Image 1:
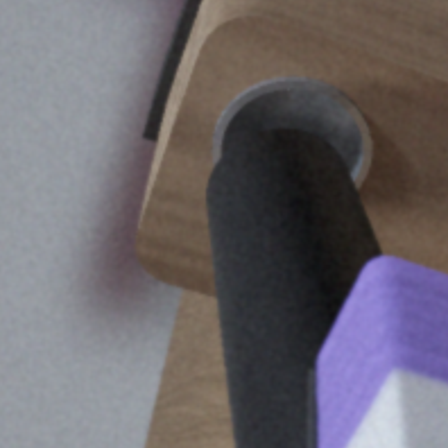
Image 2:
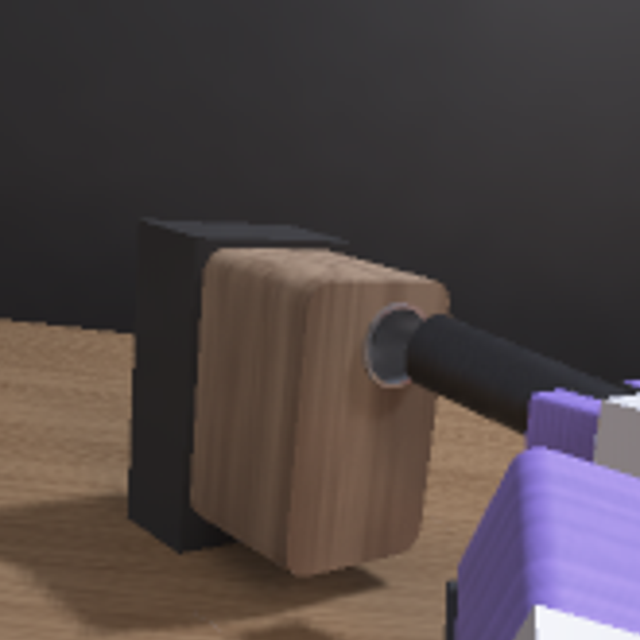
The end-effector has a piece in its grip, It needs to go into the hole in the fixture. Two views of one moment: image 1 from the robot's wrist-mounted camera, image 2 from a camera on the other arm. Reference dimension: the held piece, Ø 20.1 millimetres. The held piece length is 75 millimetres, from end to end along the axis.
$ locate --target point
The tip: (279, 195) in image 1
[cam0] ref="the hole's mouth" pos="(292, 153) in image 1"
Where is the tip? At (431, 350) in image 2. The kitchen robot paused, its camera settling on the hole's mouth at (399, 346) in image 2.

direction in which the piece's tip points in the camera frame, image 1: [-0.16, -0.58, 0.80]
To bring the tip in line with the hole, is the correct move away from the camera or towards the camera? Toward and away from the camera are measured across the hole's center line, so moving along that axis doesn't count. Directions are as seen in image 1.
away
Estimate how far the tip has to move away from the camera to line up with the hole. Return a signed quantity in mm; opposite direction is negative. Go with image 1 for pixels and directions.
0.8
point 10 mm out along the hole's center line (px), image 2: (423, 355)
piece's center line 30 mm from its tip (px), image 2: (516, 388)
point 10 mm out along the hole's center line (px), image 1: (293, 188)
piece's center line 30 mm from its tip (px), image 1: (313, 330)
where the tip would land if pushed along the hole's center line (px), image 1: (279, 148)
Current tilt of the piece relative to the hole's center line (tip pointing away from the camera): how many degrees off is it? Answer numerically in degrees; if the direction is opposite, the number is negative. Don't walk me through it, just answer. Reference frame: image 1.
2.2
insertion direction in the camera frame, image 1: [-0.04, -0.62, 0.79]
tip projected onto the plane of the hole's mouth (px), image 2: (400, 339)
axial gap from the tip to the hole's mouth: 13.0 mm
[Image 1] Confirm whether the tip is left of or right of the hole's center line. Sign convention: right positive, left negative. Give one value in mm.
-1.9
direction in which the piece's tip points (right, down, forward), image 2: [-0.73, -0.38, 0.57]
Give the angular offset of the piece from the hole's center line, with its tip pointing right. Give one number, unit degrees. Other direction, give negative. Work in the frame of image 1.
-6.8
